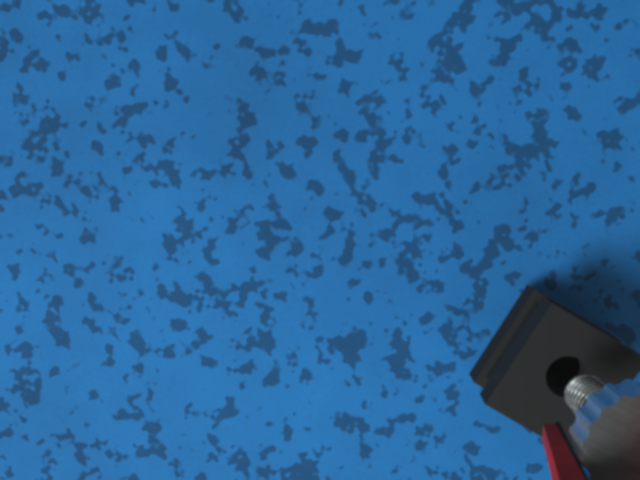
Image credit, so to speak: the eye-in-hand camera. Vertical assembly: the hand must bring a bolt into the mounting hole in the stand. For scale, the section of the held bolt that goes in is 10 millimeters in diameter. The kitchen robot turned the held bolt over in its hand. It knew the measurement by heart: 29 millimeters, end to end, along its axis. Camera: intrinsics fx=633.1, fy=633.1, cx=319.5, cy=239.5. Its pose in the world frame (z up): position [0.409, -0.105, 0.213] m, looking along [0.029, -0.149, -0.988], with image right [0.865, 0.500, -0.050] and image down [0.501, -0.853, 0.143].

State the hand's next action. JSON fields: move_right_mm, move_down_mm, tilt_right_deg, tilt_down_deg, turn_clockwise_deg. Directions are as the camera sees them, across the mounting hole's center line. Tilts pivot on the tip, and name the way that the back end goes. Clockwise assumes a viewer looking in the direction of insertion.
{"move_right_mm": -0.2, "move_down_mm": 0.0, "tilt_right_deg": -2, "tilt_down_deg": 0, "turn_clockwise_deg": 0}
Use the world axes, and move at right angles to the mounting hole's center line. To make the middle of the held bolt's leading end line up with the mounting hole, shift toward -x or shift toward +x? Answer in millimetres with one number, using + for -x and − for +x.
0.2
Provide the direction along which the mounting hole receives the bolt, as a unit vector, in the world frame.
[0.00, 0.00, -1.00]
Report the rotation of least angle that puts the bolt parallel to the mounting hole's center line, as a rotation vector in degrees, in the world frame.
[1, -2, 0]
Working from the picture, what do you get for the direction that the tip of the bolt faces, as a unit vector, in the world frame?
[-0.03, -0.02, -1.00]
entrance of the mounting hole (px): (567, 377)
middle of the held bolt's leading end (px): (584, 393)
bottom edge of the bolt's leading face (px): (582, 412)
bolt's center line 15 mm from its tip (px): (611, 419)
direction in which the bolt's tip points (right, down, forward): [0.01, -0.14, 0.99]
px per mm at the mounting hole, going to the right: 4.0
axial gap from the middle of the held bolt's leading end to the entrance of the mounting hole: 11.0 mm
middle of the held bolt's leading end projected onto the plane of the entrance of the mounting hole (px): (568, 377)
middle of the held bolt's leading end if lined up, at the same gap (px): (583, 393)
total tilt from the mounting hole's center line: 2 deg
